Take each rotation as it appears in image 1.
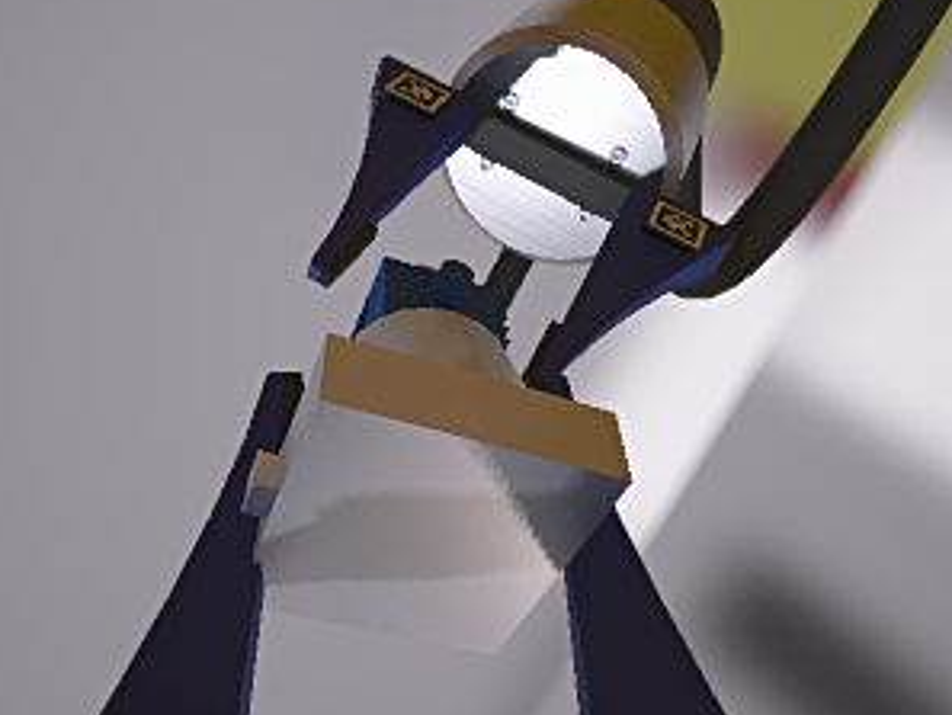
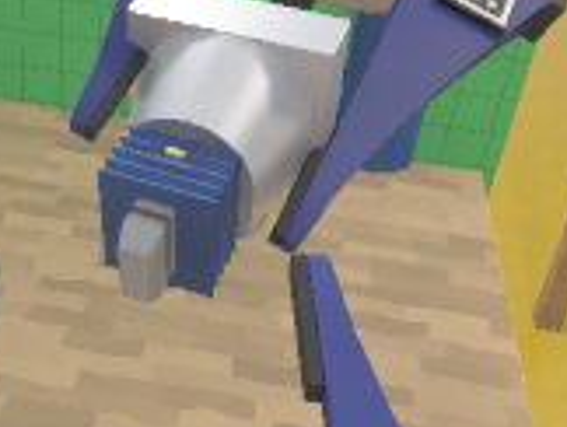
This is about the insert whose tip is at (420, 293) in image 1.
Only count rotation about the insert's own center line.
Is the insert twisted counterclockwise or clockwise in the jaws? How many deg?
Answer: 20° clockwise
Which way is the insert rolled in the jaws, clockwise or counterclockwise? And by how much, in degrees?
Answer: 20° clockwise
